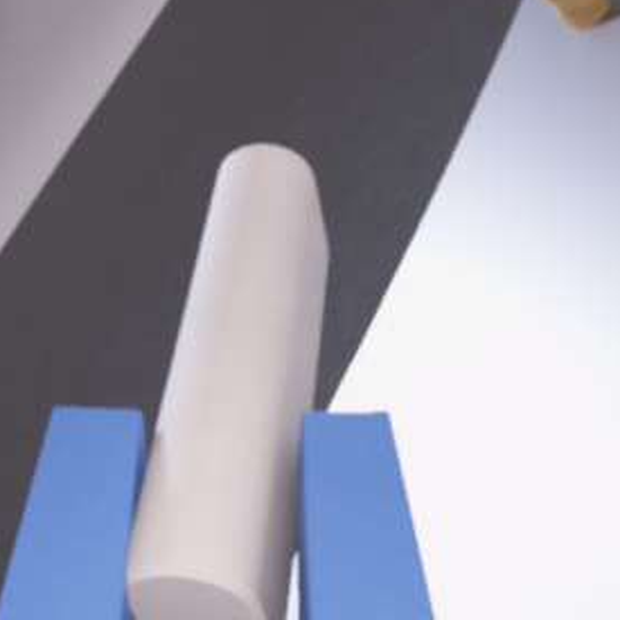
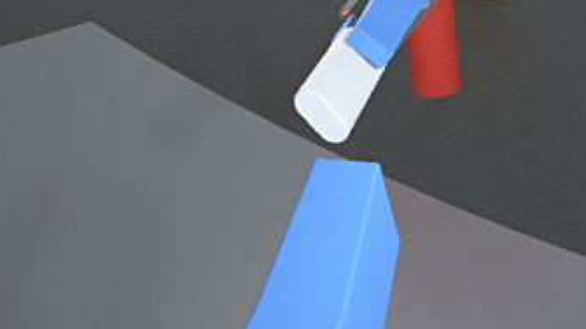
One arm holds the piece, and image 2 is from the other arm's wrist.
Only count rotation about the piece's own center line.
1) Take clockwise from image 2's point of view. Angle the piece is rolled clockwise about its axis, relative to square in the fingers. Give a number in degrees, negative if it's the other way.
11
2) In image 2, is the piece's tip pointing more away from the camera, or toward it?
toward
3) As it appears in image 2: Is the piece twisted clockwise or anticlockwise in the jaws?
clockwise
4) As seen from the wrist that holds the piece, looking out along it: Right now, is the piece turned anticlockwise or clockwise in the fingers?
anticlockwise
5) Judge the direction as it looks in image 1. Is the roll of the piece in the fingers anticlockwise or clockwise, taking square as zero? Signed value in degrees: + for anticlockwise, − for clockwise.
11
